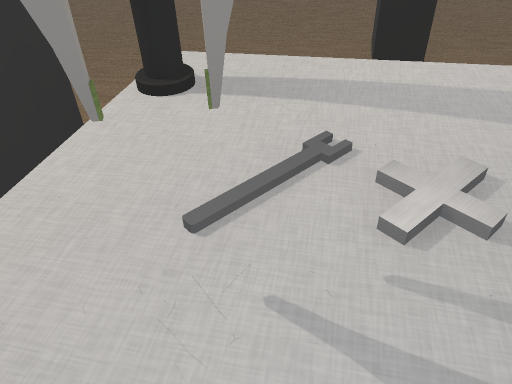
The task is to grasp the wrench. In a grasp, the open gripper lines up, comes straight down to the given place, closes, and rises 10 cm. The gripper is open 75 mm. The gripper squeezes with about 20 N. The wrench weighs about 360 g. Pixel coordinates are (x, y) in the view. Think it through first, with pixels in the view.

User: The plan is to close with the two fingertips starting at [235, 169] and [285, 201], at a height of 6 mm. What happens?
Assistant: Way in: clear.
The fingers overlap it by 5 mm from their tips.
Width at the pads: 17 mm
Once gripped, the pads press on it head-on.
Weight: about 360 g
Center of mass: [279, 173], 29 mm horizontally from the middle of where it's gripped
The pads can hold that.
Answer: It's held firmly, and lifts cleanly.
